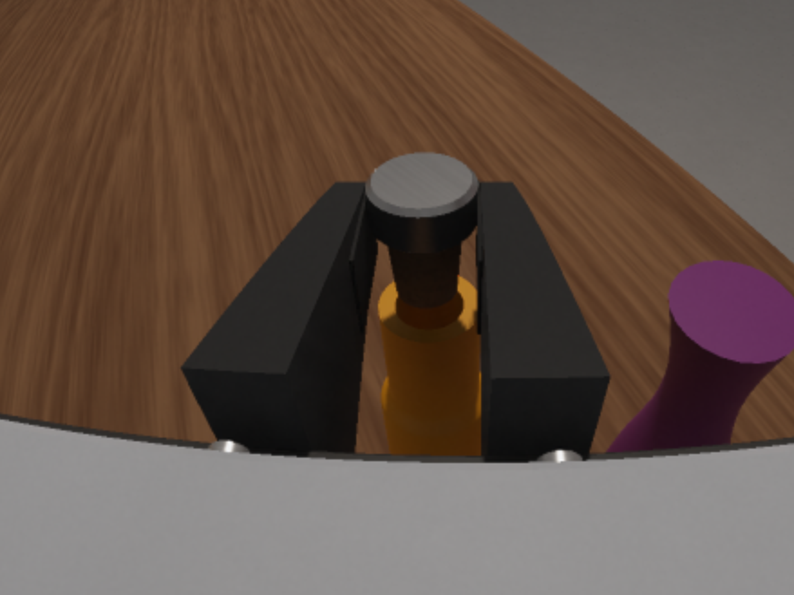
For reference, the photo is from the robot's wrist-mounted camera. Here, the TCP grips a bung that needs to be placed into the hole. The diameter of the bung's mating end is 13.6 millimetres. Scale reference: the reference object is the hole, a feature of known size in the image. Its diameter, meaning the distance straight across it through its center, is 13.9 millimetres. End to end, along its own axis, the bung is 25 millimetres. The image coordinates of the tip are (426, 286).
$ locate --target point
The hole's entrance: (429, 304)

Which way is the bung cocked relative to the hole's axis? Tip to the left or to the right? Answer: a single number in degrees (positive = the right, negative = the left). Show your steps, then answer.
Tip at (426, 286)
20 mm back along its center line: (422, 201)
If it were straight, that would be at (422, 201)
The difference has a component of 0.0 px to the right
At about 5.81 px/mm, that's 0.0 / 5.81 = 0.0 mm
Its top leans asin(0.0 / 20) = 0° that way
=> 0
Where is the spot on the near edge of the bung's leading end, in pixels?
(428, 308)
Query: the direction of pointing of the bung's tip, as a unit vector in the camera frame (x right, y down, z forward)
[0.00, 0.78, 0.62]
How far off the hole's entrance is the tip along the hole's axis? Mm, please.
6.0 mm
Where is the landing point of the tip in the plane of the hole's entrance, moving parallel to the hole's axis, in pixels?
(428, 308)
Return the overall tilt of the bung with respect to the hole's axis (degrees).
0
